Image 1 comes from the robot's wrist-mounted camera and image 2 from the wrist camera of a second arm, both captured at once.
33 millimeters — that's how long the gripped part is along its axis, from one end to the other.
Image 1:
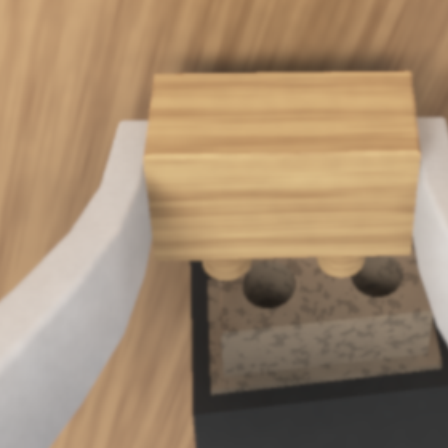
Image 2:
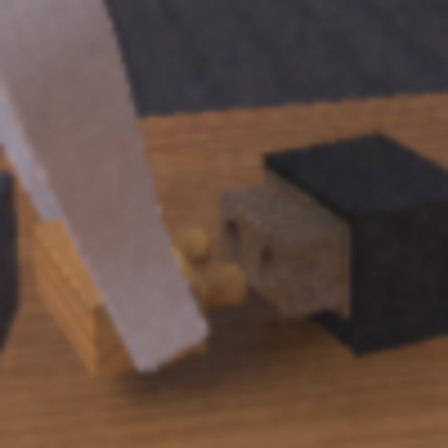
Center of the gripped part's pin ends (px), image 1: [284, 259]
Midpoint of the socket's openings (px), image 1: [323, 279]
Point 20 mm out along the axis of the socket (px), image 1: [326, 199]
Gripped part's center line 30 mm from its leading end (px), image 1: [283, 124]
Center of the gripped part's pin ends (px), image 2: [221, 263]
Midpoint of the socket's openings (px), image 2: [250, 252]
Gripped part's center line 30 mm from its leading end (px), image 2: [74, 295]
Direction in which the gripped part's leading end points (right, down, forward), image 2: [0.92, -0.18, 0.36]
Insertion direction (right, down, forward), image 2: [0.92, -0.17, 0.36]
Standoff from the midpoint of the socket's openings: 9.0 mm
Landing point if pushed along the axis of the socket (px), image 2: [263, 254]
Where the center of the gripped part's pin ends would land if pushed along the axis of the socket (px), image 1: [284, 294]

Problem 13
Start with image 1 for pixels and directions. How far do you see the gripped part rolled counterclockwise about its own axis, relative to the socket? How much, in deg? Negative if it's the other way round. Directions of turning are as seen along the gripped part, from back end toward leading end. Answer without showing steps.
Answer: -5

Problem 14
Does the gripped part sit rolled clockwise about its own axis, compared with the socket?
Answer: Yes

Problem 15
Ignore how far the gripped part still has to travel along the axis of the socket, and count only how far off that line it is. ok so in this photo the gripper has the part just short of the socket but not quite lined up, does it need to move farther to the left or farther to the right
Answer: farther to the right

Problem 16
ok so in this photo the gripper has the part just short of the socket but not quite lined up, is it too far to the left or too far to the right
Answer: too far to the left

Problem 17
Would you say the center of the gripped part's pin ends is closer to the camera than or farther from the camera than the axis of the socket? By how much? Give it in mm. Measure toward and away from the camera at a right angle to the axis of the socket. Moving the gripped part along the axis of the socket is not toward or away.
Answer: Closer, 2.6 mm

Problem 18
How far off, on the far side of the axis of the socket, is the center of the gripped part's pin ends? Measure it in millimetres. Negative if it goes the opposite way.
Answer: -2.6

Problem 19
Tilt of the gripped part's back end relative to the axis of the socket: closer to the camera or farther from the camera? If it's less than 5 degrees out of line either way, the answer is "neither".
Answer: neither

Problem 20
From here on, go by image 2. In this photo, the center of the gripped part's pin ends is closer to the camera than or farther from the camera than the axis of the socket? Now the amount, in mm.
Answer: Closer, 6.5 mm

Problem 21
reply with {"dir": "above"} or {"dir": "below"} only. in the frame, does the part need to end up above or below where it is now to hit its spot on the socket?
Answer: {"dir": "above"}

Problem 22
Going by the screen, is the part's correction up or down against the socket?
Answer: The correction is up on the screen.
